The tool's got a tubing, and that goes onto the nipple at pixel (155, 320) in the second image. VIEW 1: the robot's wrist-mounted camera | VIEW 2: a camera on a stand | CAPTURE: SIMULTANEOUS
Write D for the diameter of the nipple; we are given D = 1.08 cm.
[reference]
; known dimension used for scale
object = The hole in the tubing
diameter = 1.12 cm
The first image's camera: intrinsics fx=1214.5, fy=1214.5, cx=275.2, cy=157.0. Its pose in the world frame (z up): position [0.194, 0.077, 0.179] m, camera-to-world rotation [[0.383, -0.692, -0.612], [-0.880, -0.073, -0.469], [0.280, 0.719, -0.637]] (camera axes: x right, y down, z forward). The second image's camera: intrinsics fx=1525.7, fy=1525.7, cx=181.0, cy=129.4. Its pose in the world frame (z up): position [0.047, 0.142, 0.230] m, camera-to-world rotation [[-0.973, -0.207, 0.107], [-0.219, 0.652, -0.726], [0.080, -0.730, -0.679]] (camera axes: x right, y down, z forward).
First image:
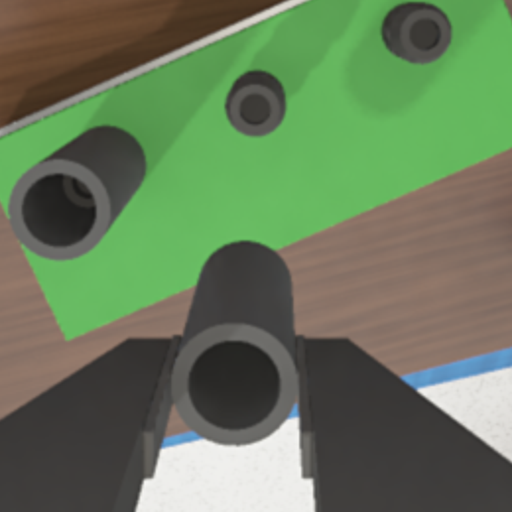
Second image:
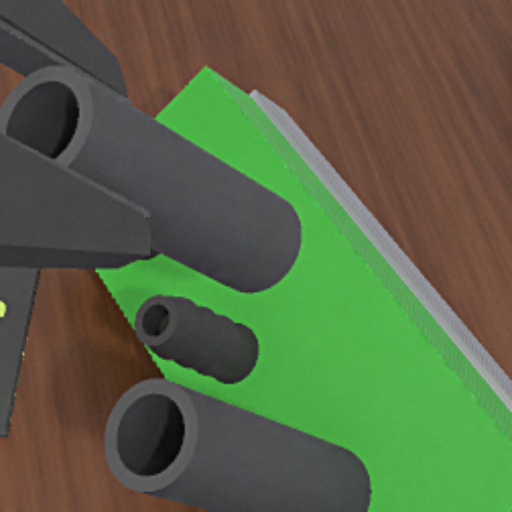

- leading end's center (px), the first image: [245, 286]
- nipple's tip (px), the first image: [255, 109]
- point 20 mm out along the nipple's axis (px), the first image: [252, 120]
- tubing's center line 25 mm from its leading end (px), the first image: [240, 327]
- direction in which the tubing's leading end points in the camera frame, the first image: [0.00, -0.13, 0.99]
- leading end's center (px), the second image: [257, 243]
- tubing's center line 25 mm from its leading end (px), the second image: [162, 190]
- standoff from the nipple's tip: 14 mm
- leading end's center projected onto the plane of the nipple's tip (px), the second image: [303, 268]
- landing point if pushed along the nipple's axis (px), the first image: [247, 267]
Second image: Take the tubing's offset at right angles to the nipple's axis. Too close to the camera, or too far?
Too close.
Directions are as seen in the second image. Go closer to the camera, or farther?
Farther.
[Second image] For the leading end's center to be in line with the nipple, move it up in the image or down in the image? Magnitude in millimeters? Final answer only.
17 mm down
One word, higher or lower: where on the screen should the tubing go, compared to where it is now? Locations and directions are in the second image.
lower
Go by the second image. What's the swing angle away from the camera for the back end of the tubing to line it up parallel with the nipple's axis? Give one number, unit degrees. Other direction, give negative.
0
